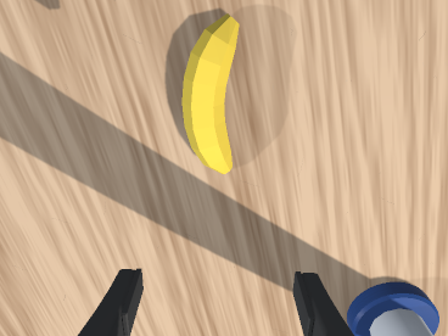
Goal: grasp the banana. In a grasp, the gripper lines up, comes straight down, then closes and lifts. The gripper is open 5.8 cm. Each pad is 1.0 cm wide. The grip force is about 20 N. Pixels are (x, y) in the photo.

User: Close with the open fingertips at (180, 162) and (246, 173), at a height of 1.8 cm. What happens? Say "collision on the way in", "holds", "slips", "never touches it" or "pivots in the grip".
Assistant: slips
